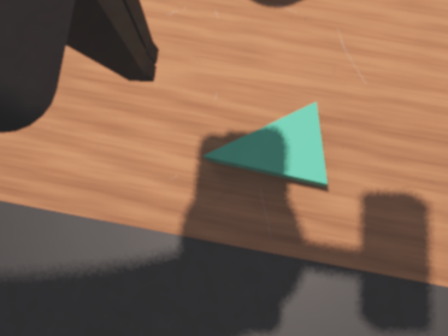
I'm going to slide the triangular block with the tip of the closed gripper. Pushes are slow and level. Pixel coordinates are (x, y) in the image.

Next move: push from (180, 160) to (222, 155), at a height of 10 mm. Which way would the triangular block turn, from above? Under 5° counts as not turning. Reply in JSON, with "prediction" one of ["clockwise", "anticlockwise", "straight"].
{"prediction": "straight"}

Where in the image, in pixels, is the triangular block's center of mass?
(282, 149)

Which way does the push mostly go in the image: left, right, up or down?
right
